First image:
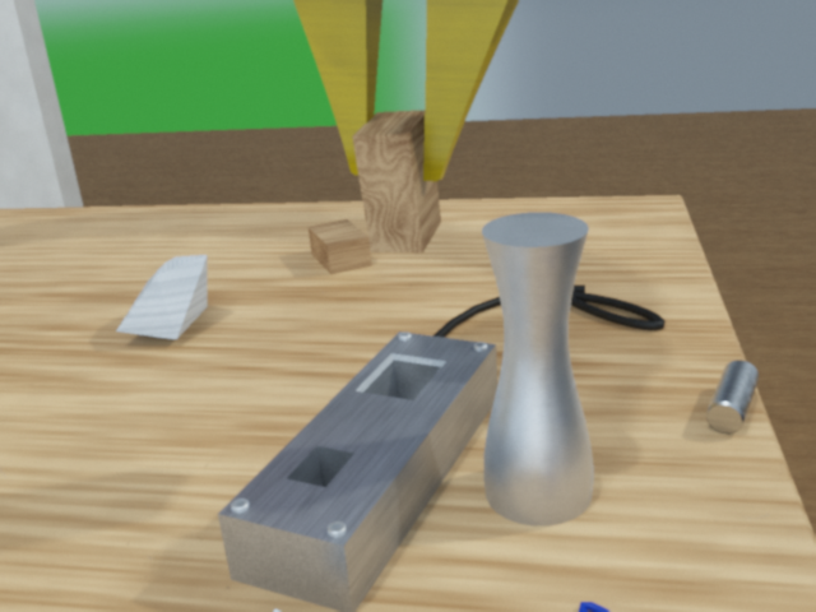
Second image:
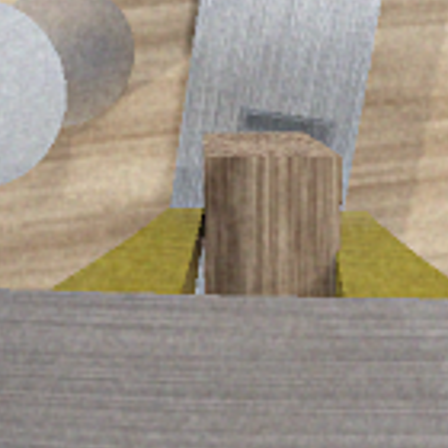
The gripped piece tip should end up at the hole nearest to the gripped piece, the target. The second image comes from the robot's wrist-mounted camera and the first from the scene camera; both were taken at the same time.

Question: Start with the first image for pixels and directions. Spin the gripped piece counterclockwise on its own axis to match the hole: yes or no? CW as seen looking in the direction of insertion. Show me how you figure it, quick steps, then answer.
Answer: Across its tip, its midline runs from (382, 236) to (432, 236)
Matched to the hole, that would run from (383, 235) to (431, 238)
So it's rolled about 8° counterclockwise
So: no
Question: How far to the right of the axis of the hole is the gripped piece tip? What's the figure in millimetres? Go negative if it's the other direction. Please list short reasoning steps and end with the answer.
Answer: Tip at (407, 236), hole at (402, 375)
Gap along the axis ≈ 66.5 mm
Pushed straight in, it lands at (418, 387)
Its miss has a component of 15.7 px right
Scale that way ≈ 2.37 px/mm
Offset = 15.7 / 2.37 = 6.6 mm
So: 6.6
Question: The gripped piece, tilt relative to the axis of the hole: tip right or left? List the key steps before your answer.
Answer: Tip at (407, 236)
30 mm back along its center line: (397, 162)
If it were straight, that would be at (401, 160)
The difference has a component of 4.3 px left
At about 2.71 px/mm, that's 4.3 / 2.71 = 1.6 mm
Its back end leans asin(1.6 / 30) = 3° that way, so its tip points right
So: right
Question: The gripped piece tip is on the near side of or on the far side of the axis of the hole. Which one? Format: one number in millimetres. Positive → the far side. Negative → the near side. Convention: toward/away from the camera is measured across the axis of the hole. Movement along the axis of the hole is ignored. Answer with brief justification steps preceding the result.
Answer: The first image: tip at (407, 236), hole at (402, 375)
The second image: tip at (253, 203), hole at (279, 176)
Let g be the gap along the axis, d the offset away from the first image's camera, and s the offset to the right in the first image
s ≈ 6.6 mm
In the first image it looks 53.0 mm out along the axis: 0.88 g + 0.48 d = 53.0
In the second image it looks 3.6 mm out along the axis: 0.22 g + 0.98 d = 3.6
Solving: g = 66.3 mm, d = -11.2 mm
So: -11.2
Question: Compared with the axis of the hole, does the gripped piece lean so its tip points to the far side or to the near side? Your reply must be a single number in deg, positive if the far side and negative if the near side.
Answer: 4
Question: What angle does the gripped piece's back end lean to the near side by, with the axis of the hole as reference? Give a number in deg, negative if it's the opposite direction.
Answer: 4
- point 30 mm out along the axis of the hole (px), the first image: (396, 312)
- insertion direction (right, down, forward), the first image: [0.07, 0.91, 0.41]
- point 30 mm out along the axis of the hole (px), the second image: (287, 202)
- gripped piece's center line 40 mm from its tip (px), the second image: (271, 244)
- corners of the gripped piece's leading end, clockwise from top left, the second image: (202, 133), (304, 132), (303, 271), (203, 273)
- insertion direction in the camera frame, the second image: [-0.09, -0.25, 0.96]
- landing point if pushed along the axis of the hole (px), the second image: (243, 145)
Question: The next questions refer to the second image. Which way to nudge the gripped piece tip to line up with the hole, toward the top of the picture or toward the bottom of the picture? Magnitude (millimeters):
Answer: down, 8.9 mm
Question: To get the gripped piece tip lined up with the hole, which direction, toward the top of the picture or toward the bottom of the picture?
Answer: down
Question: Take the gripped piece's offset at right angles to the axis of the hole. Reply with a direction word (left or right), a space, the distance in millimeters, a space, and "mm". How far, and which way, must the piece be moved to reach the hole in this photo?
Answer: right 9.7 mm
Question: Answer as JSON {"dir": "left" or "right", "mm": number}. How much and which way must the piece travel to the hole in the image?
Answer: {"dir": "right", "mm": 9.7}
